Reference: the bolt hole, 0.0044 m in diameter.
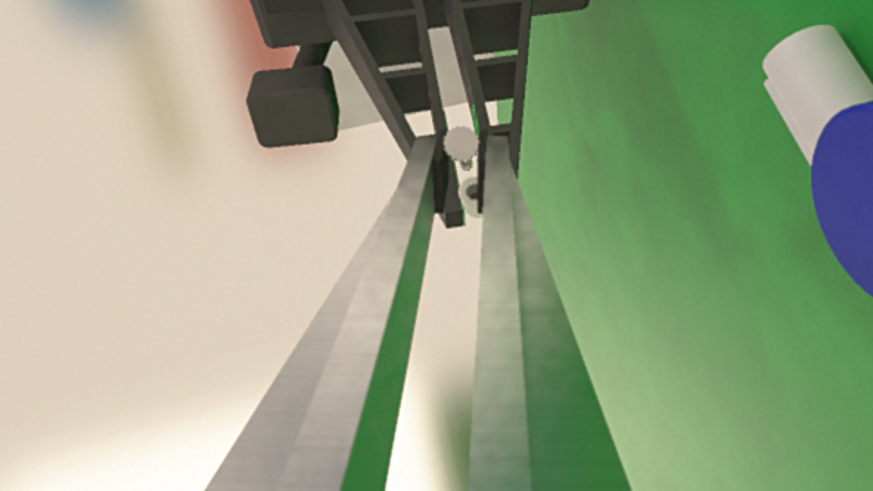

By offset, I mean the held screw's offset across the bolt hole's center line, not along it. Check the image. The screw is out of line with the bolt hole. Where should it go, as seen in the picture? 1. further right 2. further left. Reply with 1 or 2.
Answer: 1
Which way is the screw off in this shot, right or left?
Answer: It's off to the left.
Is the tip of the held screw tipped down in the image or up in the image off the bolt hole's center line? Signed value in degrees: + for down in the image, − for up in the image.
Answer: 0
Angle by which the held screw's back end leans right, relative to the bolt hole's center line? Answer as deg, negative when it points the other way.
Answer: 0
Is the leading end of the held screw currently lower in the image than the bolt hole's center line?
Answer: no
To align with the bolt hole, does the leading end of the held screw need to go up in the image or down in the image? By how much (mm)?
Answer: down, 3.8 mm
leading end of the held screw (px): (466, 165)
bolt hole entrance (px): (475, 191)
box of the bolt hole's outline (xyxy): [466, 183, 483, 199]
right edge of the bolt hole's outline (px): (483, 191)
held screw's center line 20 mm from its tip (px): (462, 147)
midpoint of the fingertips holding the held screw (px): (464, 153)
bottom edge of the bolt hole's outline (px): (474, 199)
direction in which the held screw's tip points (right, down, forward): [0.00, 0.21, 0.98]
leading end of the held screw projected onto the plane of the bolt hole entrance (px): (469, 177)
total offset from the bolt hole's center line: 4.0 mm
